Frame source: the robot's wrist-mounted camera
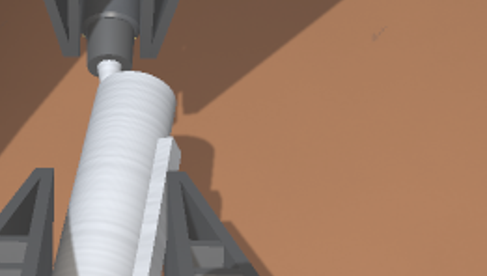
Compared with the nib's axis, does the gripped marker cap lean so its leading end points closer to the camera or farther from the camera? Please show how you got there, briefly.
If it were straight, the gripped marker cap would be seen about 57° from end-on
It's seen about 49° from end-on
Its back end leans 57 - 49 = 8° closer to the camera, so its leading end points farther from the camera
=> Farther
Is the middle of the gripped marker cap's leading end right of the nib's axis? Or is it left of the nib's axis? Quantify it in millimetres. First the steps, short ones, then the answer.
Leading end at (136, 97), nib at (109, 90)
Gap along the axis ≈ 1.6 mm
Pushed straight on, it lands at (136, 89)
Its miss has a component of 27.6 px right
Scale that way ≈ 5.78 px/mm
Offset = 27.6 / 5.78 = 4.8 mm
=> 4.8 mm right
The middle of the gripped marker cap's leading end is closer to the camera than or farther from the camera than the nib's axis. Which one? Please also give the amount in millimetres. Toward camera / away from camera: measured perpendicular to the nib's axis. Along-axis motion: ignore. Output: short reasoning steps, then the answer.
Leading end at (136, 97), nib at (109, 90)
Gap along the axis ≈ 1.6 mm
Pushed straight on, it lands at (136, 89)
Its miss has a component of 1.5 px closer to the camera
Scale that way ≈ 3.14 px/mm
Offset = 1.5 / 3.14 = 0.5 mm
=> 0.5 mm closer
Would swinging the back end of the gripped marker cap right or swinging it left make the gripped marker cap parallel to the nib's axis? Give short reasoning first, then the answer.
Leading end at (136, 97)
30 mm back along its center line: (105, 242)
If it were straight, that would be at (135, 259)
The difference has a component of 29.7 px left
At about 6.47 px/mm, that's 29.7 / 6.47 = 4.6 mm
Its back end leans asin(4.6 / 30) = 9° that way, so its leading end points right
=> Right
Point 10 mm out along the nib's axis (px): (107, 140)
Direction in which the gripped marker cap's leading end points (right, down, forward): [0.18, -0.71, 0.69]
